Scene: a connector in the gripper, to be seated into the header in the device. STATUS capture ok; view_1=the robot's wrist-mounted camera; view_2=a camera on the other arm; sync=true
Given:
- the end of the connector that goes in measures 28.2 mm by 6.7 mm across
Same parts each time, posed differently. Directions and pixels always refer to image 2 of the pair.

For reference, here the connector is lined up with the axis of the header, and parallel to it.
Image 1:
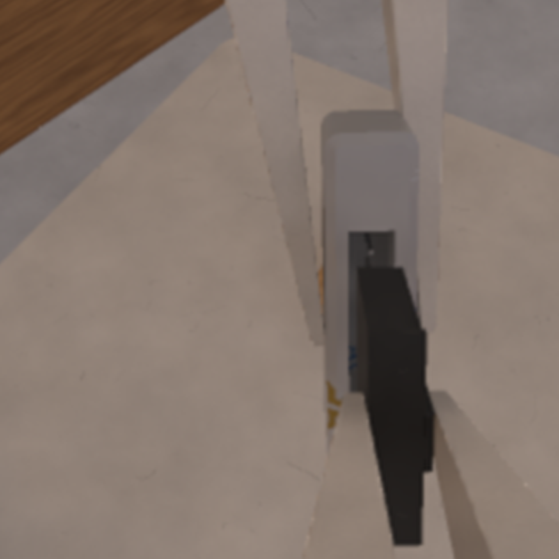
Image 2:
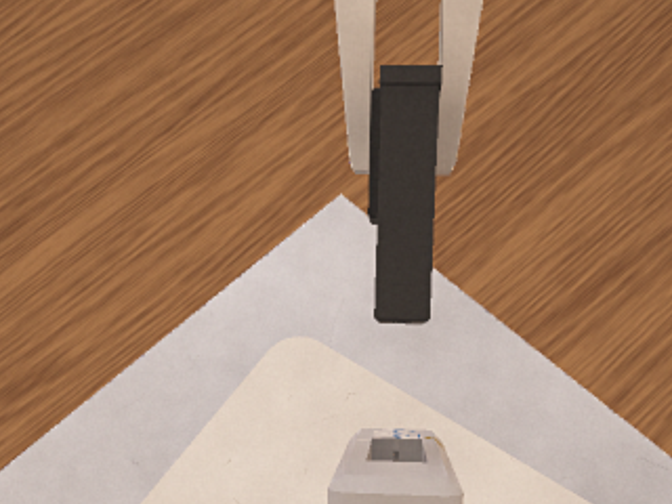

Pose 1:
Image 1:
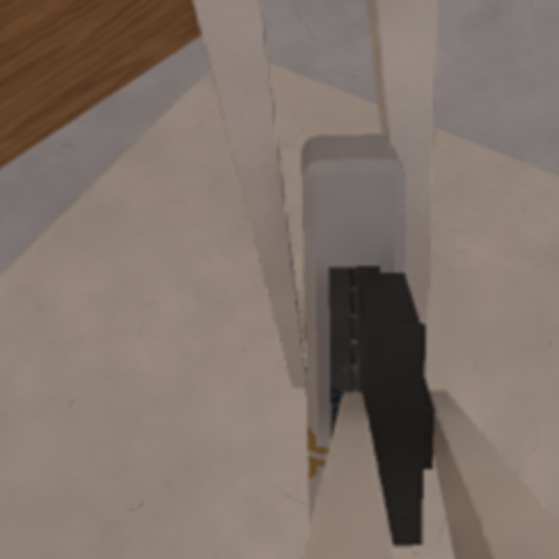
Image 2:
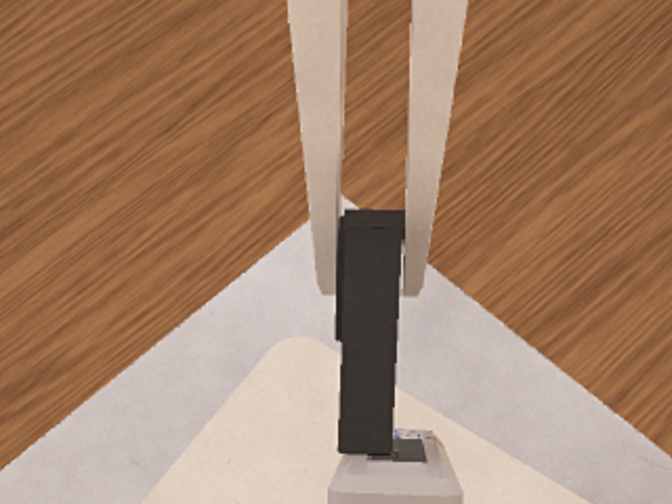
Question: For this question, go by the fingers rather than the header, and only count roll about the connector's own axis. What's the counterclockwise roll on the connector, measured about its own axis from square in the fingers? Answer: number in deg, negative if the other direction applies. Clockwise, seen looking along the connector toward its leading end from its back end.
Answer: 0.0
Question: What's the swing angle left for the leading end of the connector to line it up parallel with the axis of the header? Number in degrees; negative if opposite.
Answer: -0.7
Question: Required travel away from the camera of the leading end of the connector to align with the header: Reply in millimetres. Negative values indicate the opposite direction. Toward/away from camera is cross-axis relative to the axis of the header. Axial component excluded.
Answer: 0
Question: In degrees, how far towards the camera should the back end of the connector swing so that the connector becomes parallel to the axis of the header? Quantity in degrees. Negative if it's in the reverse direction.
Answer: -2.6

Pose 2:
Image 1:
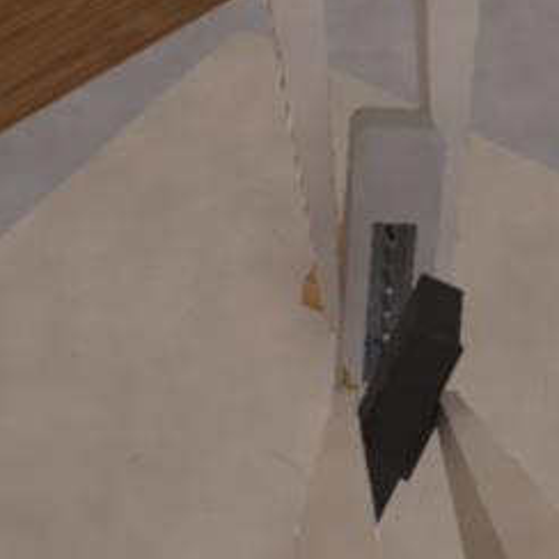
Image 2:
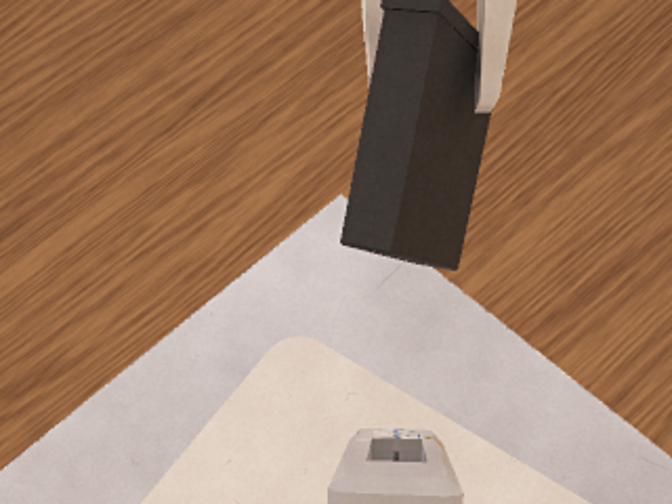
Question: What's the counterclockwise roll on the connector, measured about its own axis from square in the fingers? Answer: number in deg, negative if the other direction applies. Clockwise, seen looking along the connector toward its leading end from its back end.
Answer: -23.6
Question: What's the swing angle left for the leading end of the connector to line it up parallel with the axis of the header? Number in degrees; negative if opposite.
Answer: -9.5
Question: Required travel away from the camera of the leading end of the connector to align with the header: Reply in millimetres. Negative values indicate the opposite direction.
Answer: 0
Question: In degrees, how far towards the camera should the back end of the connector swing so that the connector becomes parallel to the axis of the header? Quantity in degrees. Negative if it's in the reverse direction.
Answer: -2.7

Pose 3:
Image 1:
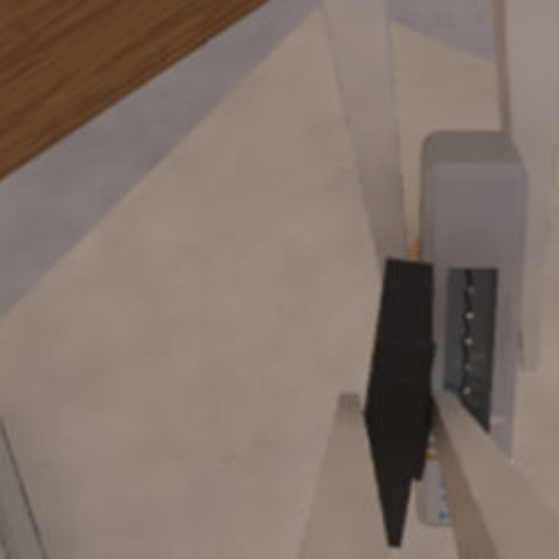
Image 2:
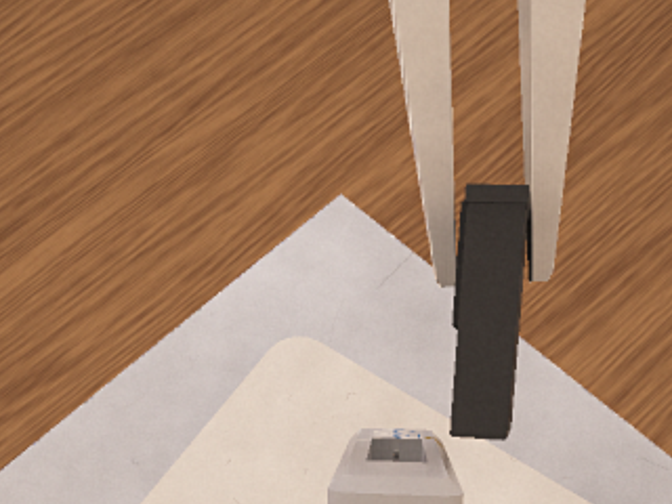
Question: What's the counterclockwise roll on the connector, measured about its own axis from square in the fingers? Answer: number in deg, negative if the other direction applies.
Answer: -7.0
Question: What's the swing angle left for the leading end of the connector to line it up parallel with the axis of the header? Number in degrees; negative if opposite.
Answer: -1.9
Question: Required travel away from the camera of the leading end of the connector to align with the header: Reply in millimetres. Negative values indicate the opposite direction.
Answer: 2
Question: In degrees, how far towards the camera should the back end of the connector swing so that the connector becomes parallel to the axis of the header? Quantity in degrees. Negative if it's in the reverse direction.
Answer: 2.1
